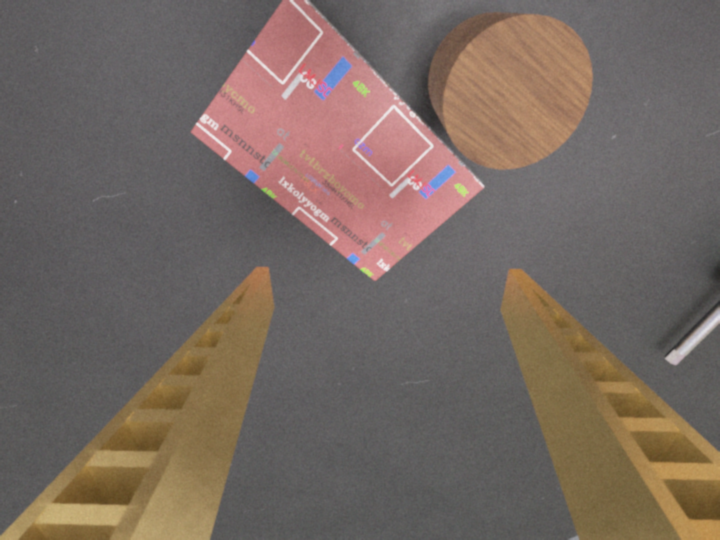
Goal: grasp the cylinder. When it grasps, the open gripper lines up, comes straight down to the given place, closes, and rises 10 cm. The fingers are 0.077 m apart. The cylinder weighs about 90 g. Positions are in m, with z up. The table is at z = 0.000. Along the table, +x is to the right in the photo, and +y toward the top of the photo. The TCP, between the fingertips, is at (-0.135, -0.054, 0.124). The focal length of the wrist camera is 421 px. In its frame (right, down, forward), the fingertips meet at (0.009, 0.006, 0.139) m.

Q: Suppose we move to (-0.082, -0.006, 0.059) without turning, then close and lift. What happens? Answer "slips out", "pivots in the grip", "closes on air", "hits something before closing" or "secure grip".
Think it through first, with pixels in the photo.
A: Open fingertips: (424, 98) and (620, 97)
Their height above the table: 0.059 m
Way in: clear.
Between the pads: nothing. They close 0.002 m short of it.
Answer: closes on air

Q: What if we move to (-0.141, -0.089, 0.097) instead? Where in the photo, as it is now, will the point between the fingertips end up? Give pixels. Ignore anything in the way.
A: (369, 318)

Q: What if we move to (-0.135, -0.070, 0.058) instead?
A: (382, 237)
